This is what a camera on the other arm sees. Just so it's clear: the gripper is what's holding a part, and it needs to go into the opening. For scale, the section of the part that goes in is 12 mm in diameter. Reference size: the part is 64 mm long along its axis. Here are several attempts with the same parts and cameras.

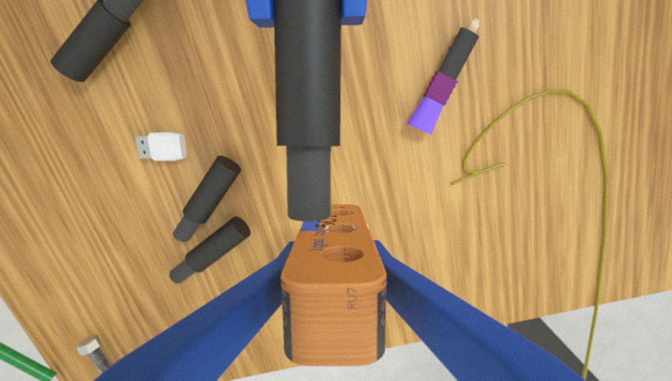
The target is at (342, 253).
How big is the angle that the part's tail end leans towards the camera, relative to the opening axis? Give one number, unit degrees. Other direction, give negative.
0
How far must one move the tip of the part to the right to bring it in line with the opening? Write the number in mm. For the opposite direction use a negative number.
+9
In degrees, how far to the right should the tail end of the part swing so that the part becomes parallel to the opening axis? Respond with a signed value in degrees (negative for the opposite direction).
-1
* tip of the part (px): (309, 216)
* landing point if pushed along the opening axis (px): (310, 256)

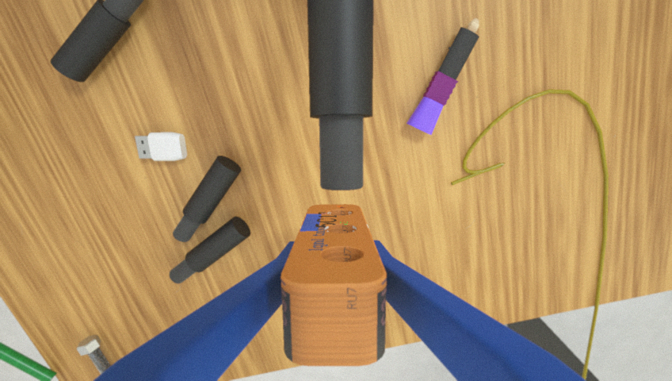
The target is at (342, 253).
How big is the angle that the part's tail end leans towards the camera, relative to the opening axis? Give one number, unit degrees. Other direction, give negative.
0
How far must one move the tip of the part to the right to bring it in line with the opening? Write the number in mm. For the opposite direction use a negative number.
0
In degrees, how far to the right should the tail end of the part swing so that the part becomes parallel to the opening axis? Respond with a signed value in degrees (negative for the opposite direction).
0
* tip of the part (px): (341, 187)
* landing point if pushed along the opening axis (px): (342, 253)

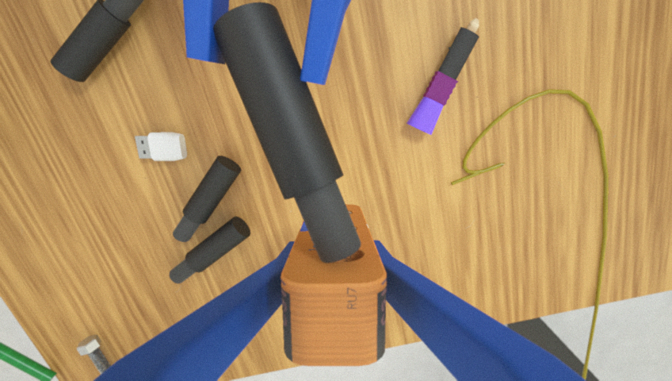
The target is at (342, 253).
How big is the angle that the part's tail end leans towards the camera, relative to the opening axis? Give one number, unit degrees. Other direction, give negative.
-1
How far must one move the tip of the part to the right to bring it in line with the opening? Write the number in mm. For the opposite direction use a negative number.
0
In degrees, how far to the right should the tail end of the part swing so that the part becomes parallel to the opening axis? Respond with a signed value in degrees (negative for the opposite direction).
+21
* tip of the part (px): (341, 252)
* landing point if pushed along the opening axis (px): (341, 260)

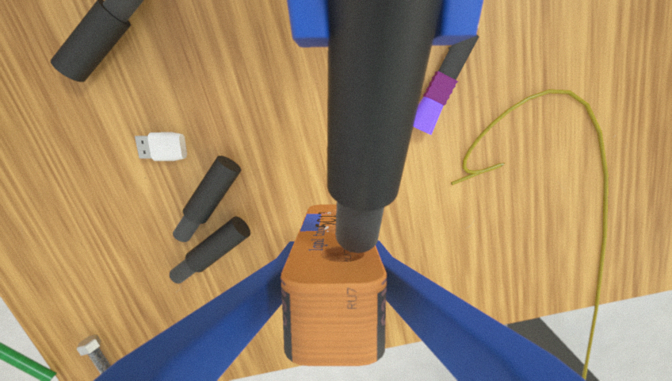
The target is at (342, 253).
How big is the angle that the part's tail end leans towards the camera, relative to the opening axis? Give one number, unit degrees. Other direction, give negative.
+34
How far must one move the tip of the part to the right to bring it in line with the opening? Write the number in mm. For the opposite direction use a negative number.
-4
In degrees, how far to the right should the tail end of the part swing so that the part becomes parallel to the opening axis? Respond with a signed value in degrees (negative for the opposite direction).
-3
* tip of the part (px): (356, 236)
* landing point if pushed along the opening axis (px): (356, 255)

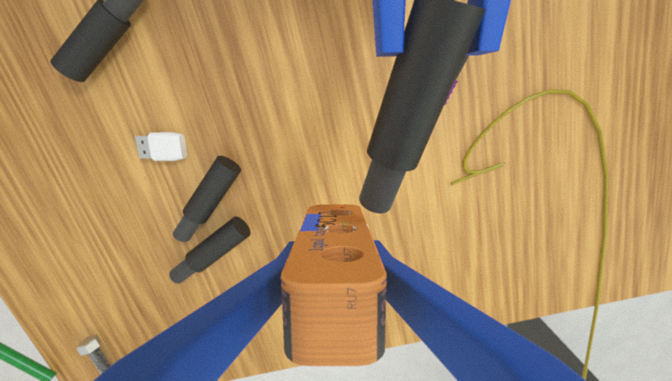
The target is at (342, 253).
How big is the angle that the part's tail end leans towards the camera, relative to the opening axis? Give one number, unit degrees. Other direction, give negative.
+26
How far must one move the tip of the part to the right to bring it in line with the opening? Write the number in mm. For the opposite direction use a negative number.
-10
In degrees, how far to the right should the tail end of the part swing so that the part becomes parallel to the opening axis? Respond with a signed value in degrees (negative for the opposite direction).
-15
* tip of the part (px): (374, 203)
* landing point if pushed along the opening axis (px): (374, 230)

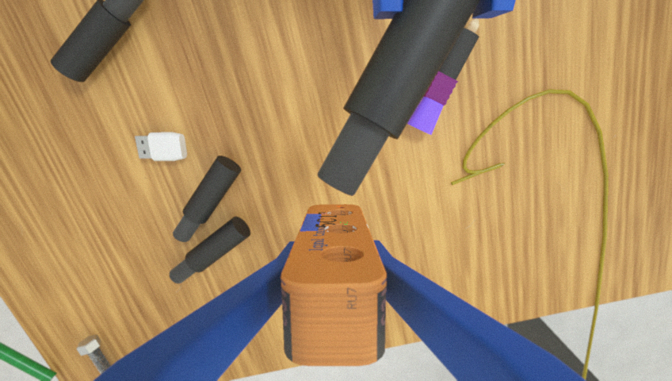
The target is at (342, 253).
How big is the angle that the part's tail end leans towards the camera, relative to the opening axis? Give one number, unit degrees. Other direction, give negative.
+1
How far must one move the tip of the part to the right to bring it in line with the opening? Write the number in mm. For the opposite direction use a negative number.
+2
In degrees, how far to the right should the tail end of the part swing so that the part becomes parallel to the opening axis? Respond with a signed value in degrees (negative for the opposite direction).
-30
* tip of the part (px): (335, 185)
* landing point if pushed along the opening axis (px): (336, 253)

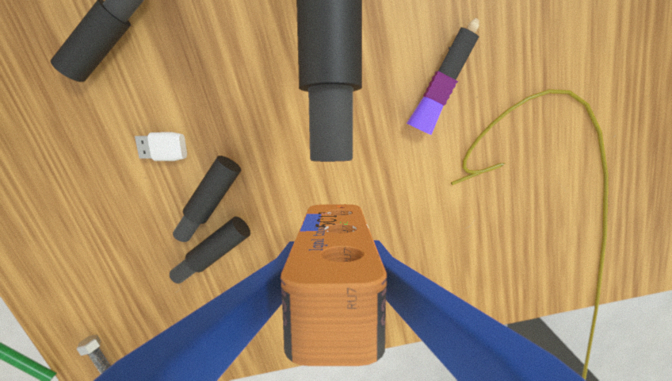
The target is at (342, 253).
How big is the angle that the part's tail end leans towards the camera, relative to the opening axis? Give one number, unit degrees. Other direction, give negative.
0
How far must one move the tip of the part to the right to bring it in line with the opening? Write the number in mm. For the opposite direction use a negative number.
+3
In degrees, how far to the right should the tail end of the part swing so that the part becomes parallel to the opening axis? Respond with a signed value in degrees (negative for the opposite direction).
0
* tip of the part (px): (331, 160)
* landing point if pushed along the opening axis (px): (332, 252)

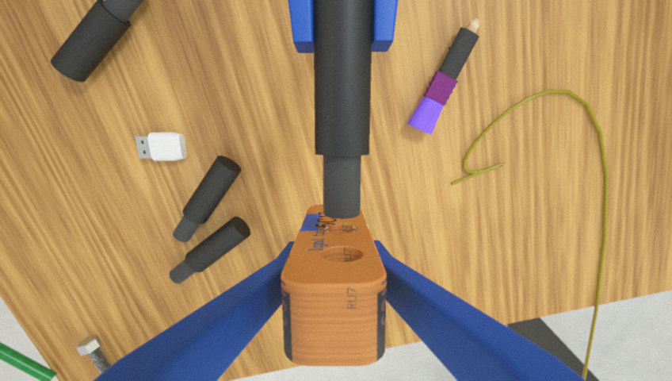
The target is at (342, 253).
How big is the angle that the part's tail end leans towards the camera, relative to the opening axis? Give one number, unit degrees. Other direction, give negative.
+2
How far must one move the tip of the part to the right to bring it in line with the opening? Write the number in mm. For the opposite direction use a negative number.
0
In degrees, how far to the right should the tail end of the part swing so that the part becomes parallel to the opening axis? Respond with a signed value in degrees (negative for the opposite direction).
-1
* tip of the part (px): (341, 213)
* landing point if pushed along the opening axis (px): (341, 240)
